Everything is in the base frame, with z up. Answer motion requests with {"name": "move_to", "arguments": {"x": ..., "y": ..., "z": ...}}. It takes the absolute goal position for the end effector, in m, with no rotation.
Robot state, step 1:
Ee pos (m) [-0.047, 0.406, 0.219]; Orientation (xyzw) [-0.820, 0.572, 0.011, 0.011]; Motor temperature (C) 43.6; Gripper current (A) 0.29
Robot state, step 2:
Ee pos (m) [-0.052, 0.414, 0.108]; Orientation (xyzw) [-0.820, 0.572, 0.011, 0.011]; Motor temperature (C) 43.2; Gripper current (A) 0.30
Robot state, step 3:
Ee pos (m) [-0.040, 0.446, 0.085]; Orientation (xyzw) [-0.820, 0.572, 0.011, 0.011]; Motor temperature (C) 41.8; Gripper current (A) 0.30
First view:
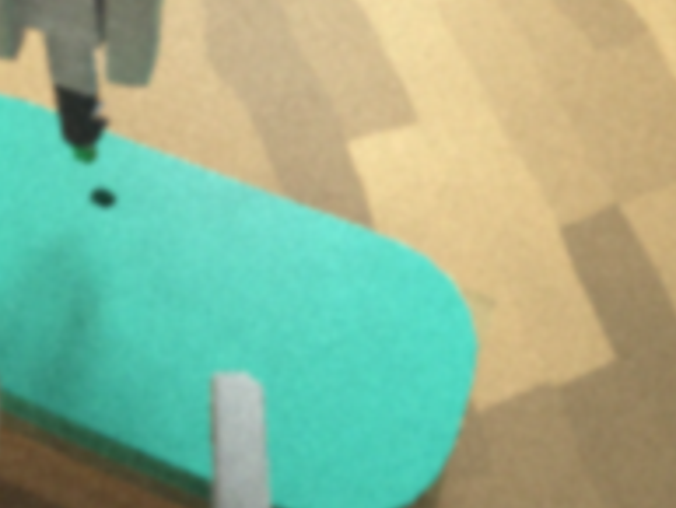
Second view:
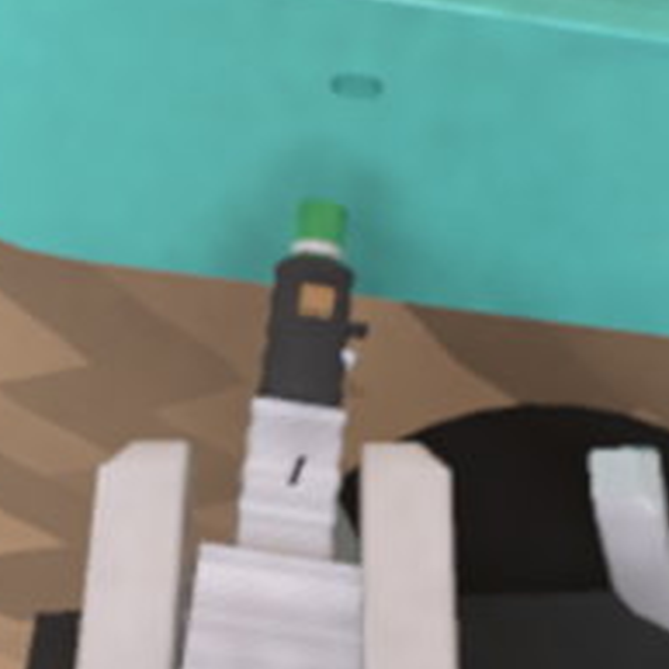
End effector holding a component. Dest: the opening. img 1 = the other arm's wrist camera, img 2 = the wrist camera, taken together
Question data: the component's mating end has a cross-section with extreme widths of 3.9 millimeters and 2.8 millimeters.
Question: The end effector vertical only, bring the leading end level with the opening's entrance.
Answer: {"name": "move_to", "arguments": {"x": -0.040, "y": 0.446, "z": 0.073}}
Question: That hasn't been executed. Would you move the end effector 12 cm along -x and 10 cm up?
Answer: {"name": "move_to", "arguments": {"x": -0.160, "y": 0.446, "z": 0.185}}
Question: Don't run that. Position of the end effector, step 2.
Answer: [-0.052, 0.414, 0.108]
